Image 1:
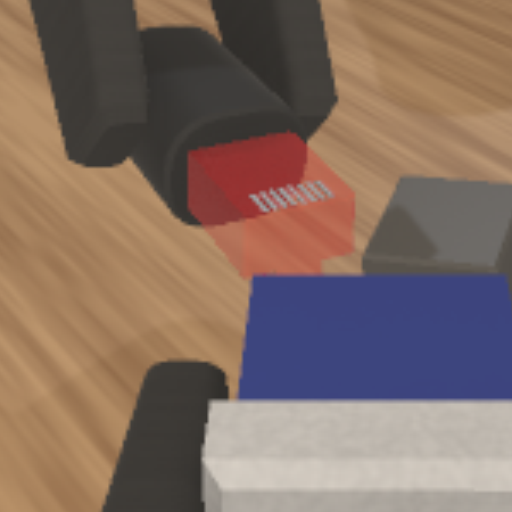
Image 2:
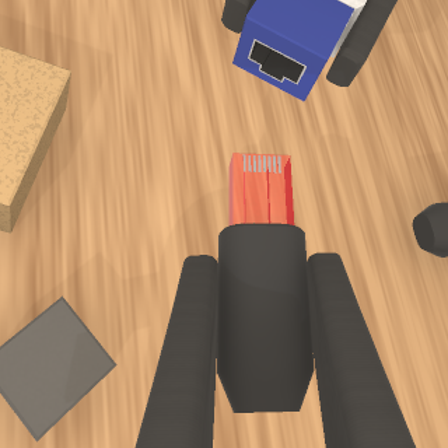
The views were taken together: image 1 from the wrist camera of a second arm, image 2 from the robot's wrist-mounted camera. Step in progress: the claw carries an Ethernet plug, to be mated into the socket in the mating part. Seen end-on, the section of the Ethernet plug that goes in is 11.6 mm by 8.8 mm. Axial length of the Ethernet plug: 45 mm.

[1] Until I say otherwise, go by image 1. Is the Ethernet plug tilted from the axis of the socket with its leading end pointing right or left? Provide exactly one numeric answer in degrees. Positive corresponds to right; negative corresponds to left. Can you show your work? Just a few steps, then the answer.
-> Leading end at (301,237)
30 mm back along its center line: (187,110)
If it were straight, that would be at (310,98)
The difference has a component of 120.9 px left
At about 8.7 px/mm, that's 120.9 / 8.7 = 13.9 mm
Its back end leans asin(13.9 / 30) = 28° that way, so its leading end points right
=> +28
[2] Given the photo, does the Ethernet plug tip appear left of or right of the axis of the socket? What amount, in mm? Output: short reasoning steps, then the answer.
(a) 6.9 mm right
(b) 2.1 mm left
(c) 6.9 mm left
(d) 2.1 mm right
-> Leading end at (301,237), socket at (378,373)
Gap along the axis ≈ 22.5 mm
Pushed straight in, it lands at (291,387)
Its miss has a component of 86.5 px left
Scale that way ≈ 12.53 px/mm
Offset = 86.5 / 12.53 = 6.9 mm
=> c
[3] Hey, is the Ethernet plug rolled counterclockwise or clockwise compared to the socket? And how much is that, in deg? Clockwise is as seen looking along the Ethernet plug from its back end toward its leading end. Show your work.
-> Across its leading end, its midline runs from (245,250) to (355,224)
Matched to the socket, that would run from (245,252) to (355,222)
So it's rolled about 2° counterclockwise
=> Counterclockwise, 2 degrees
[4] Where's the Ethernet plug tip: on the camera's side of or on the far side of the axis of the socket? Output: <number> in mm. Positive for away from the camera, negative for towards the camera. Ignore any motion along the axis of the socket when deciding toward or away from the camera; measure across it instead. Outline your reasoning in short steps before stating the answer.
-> Image 1: leading end at (301,237), socket at (378,373)
Image 2: leading end at (259,159), socket at (276,62)
Let g be the gap along the axis, d the offset away from image 1's camera, and s the offset to the right in image 1
s ≈ -6.9 mm
In image 1 it looks 12.6 mm out along the axis: 0.6 g - 0.8 d - 0.04 s = 12.6
In image 2 it looks 18.9 mm out along the axis: 0.82 g + 0.57 d + 0.05 s = 18.9
Solving: g = 22.5 mm, d = 1.4 mm
=> +1.4
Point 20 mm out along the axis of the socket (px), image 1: (374,238)
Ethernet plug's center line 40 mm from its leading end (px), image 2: (265,379)
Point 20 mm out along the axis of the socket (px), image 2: (235,131)
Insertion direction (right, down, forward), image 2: [0.44, -0.74, 0.51]
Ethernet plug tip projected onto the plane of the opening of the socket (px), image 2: (302,79)
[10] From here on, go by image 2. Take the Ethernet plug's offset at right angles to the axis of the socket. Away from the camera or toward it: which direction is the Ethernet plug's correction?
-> Toward the camera.
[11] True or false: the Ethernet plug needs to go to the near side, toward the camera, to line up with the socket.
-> True
